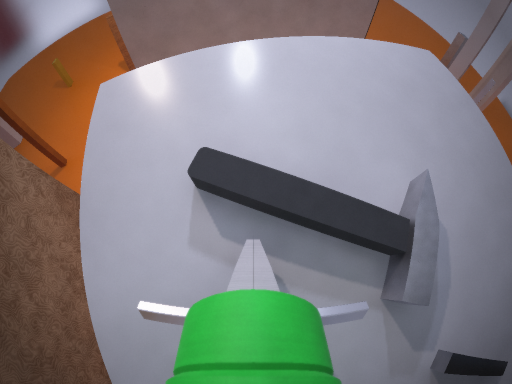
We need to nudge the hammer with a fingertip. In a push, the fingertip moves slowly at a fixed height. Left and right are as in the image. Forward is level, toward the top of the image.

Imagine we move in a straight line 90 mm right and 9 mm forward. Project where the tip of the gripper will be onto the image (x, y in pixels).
(366, 229)

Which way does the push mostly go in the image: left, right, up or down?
right

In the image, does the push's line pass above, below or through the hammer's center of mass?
Above it

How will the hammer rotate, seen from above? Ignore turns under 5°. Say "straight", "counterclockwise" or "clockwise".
clockwise

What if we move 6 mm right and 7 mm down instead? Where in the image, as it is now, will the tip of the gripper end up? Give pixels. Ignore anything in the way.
(261, 246)

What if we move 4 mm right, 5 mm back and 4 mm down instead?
(259, 252)
